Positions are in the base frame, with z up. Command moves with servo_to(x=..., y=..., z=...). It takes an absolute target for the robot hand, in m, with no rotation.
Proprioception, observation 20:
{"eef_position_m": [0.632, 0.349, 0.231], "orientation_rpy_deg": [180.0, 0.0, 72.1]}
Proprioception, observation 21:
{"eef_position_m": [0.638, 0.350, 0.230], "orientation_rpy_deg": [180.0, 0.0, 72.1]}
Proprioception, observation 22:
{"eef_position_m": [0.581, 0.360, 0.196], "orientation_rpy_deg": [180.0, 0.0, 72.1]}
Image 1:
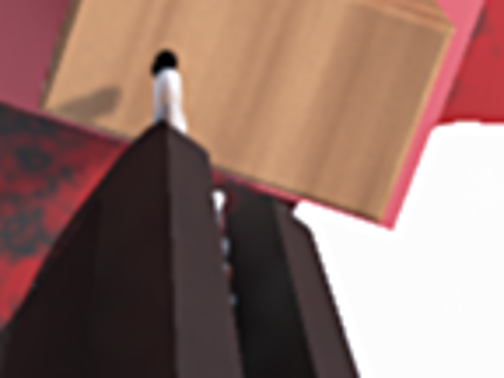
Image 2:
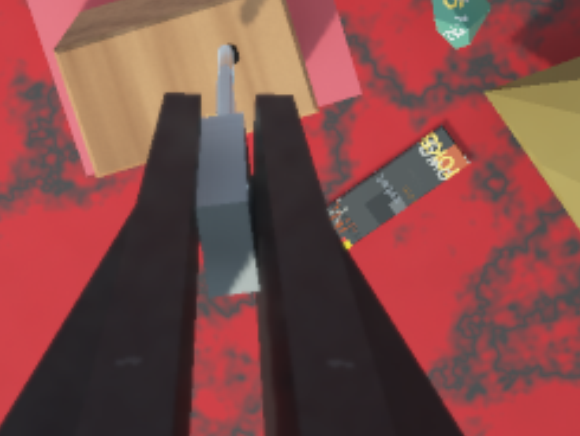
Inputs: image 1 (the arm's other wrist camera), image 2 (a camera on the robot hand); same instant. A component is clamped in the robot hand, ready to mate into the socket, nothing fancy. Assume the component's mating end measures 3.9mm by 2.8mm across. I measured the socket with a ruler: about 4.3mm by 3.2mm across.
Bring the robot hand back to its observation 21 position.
servo_to(x=0.638, y=0.350, z=0.230)
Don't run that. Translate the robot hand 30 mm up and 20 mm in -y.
servo_to(x=0.581, y=0.340, z=0.226)
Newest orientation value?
[180.0, 0.0, 72.1]
